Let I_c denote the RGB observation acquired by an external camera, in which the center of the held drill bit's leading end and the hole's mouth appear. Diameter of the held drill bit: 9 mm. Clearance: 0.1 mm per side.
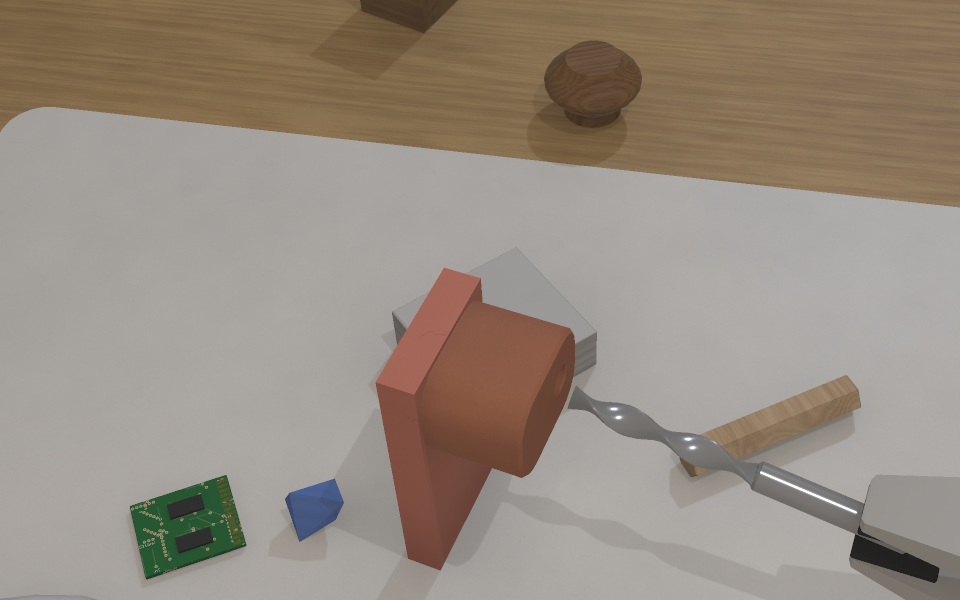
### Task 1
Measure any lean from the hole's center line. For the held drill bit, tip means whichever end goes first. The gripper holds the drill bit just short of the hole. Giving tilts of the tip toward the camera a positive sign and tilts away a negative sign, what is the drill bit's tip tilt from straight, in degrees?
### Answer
+8°
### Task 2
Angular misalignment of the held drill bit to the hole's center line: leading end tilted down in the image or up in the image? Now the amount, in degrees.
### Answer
Up, 6 degrees
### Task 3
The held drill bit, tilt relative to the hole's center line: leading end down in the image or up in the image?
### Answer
Up
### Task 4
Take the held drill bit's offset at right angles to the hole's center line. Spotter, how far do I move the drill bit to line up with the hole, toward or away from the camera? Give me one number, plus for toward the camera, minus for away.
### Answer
+4.2 mm
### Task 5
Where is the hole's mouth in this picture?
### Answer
x=560, y=379
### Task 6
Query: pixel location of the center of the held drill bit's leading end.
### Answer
x=571, y=397
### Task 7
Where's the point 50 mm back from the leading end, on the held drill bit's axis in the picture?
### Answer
x=732, y=465
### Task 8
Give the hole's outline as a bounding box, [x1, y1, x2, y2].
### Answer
[555, 364, 566, 395]
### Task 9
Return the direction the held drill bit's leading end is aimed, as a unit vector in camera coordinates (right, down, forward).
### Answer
[-0.91, -0.38, 0.16]
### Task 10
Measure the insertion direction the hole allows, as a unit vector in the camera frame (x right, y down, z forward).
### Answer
[-0.92, -0.27, 0.30]
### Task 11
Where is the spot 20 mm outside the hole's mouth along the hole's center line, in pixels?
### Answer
x=626, y=400
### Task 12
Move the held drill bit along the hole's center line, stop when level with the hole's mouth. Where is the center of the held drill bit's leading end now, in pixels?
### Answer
x=559, y=393
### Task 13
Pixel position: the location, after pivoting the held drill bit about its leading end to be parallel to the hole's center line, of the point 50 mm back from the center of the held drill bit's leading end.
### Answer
x=738, y=449
